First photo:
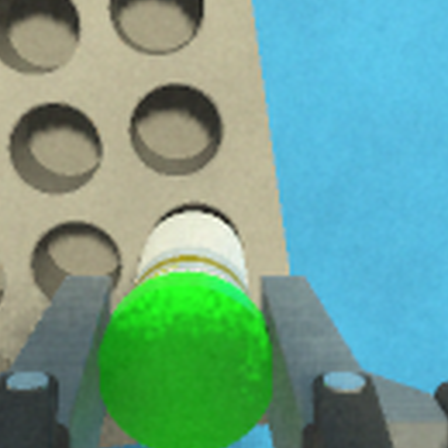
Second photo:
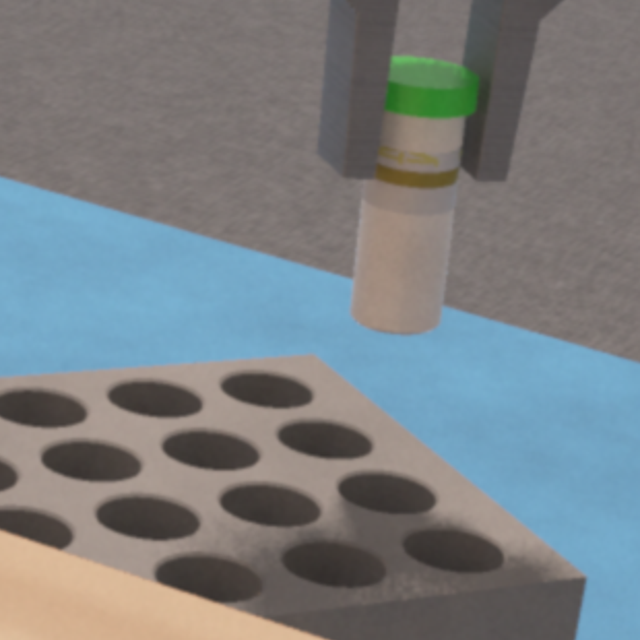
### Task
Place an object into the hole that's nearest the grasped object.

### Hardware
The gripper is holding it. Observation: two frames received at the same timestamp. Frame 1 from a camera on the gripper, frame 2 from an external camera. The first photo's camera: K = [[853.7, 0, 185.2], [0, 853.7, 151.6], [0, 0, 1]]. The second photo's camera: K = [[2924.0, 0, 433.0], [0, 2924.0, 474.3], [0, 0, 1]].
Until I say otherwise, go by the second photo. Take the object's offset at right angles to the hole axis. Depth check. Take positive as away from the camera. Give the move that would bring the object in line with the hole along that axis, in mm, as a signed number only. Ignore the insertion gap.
-8.0
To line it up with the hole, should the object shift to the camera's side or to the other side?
the camera's side
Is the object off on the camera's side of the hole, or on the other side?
the other side
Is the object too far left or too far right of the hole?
left
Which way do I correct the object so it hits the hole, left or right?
right
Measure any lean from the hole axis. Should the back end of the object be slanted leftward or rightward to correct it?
It should be slanted rightward.
